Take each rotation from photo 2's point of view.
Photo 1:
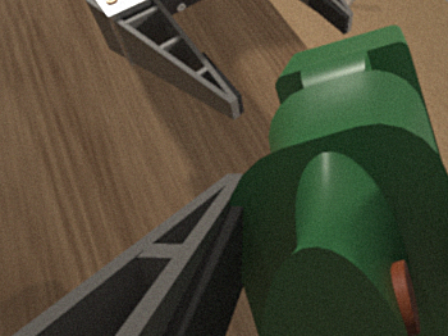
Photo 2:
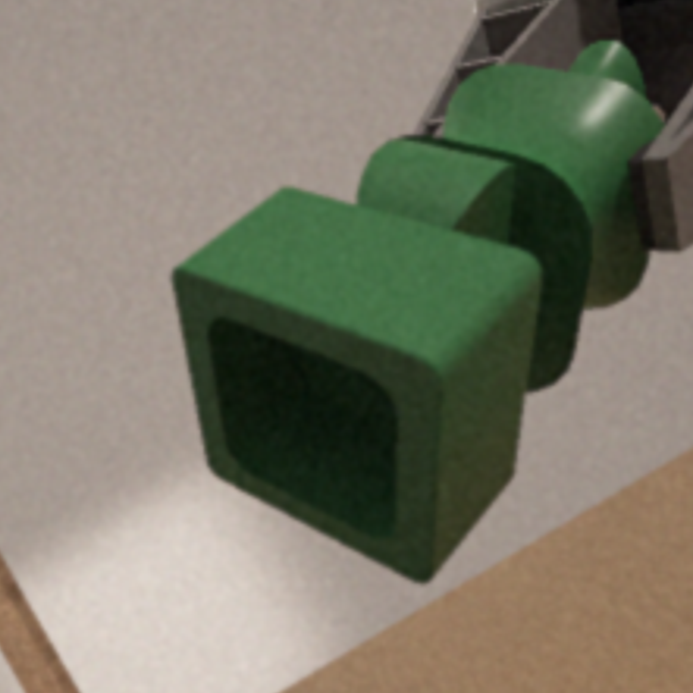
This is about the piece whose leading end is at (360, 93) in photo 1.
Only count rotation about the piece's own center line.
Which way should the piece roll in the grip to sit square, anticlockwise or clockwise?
Anticlockwise
